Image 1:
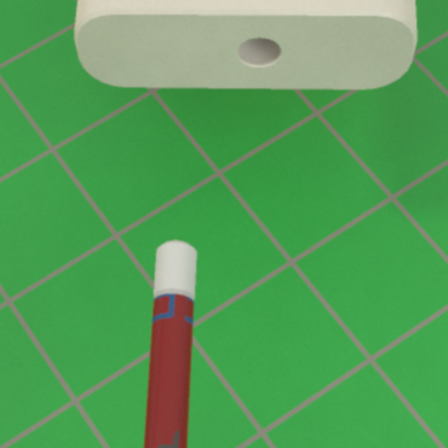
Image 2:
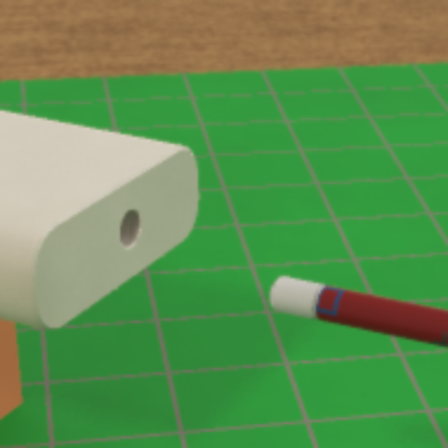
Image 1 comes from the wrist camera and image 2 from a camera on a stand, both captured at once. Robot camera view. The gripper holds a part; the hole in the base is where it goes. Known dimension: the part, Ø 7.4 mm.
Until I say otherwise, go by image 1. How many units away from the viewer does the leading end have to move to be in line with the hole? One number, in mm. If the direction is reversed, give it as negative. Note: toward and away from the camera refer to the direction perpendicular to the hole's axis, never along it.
-0.8

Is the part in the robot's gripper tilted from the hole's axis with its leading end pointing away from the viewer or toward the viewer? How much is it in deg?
1° away

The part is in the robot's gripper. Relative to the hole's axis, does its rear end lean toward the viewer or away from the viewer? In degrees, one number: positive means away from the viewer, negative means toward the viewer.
-1

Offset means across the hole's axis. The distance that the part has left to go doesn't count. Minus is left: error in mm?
-14.2 mm
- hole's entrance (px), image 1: (259, 52)
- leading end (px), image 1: (176, 247)
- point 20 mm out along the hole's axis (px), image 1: (257, 138)
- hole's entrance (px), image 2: (130, 228)
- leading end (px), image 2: (275, 293)
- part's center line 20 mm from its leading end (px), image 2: (363, 311)
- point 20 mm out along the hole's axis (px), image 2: (209, 245)
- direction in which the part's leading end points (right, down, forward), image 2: [-0.92, -0.20, 0.35]
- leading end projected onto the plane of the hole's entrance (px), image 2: (95, 252)
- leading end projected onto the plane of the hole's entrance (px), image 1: (188, 53)
